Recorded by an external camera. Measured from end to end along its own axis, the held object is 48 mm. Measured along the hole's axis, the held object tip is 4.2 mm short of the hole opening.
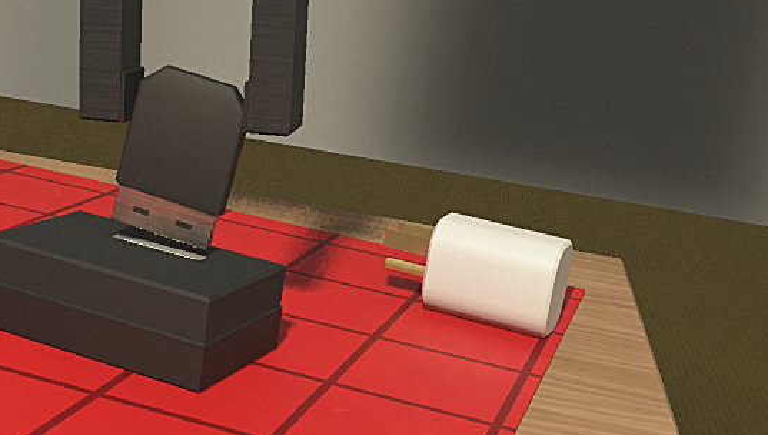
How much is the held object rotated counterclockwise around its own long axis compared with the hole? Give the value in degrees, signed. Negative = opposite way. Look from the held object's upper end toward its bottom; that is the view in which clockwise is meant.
14
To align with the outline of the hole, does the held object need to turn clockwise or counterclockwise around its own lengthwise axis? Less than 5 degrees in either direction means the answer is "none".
clockwise
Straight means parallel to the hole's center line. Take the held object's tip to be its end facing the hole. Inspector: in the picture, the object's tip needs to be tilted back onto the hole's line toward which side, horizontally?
Right
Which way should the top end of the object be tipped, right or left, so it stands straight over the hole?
It should be tipped left.
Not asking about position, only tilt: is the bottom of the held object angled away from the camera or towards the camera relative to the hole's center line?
away
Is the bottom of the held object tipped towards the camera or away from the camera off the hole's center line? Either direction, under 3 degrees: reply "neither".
neither
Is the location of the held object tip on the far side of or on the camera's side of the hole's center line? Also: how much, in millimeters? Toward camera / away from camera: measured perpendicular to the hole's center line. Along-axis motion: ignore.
0 mm
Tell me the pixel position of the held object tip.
(160, 233)
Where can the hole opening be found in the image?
(158, 246)
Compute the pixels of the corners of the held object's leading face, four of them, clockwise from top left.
(110, 218), (115, 215), (210, 247), (206, 251)
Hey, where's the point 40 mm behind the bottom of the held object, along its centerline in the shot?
(194, 103)
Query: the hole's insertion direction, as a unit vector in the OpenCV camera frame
[-0.14, 0.96, 0.25]
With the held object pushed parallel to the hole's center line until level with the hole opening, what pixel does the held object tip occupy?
(158, 246)
